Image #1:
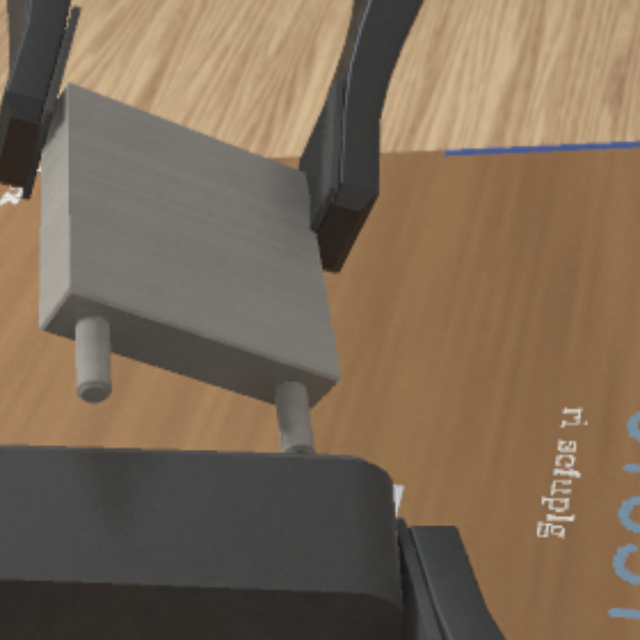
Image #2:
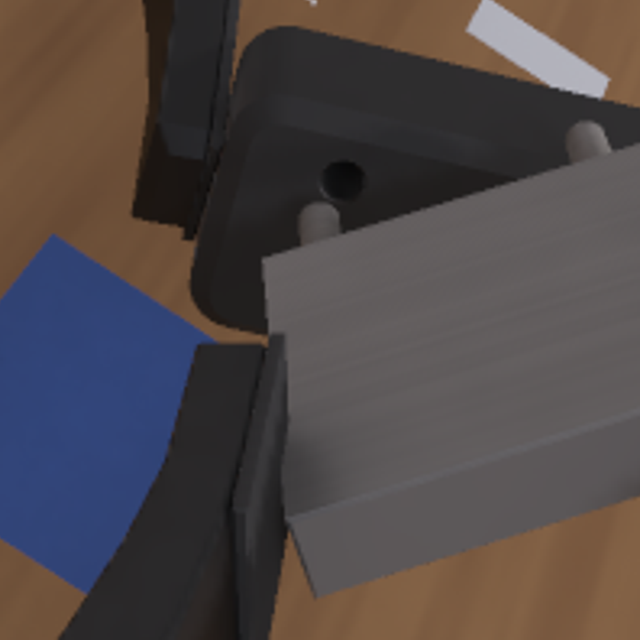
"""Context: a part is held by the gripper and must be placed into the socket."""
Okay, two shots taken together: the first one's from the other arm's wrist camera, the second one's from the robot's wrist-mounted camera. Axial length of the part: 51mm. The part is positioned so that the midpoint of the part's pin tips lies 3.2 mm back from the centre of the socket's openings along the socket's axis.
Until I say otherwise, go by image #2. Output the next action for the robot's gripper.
Tilt the part's rear end 5° left, pivoting on its leading end. Twist it 30° clockwise, as seen from its rear end. Shift the part 0.0020 m right and 0.0061 m farther from the camera. Then guide it straight in.
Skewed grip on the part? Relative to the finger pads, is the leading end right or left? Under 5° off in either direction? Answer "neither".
left
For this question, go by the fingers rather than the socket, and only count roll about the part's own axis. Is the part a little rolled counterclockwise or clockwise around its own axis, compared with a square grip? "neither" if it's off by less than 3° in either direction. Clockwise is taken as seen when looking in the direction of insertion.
counterclockwise
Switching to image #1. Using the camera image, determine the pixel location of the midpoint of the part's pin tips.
(199, 427)
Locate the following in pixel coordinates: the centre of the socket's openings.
(166, 473)
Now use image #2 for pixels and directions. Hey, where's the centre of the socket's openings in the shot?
(473, 211)
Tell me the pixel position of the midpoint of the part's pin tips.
(451, 177)
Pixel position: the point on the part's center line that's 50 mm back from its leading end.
(531, 484)
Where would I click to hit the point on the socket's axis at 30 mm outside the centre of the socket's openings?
(488, 373)
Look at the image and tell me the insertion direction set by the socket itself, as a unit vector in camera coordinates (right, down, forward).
[-0.07, -0.33, 0.94]
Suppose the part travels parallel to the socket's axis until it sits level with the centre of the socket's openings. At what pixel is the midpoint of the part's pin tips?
(450, 162)
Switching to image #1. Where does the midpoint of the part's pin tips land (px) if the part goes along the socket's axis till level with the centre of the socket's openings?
(198, 449)
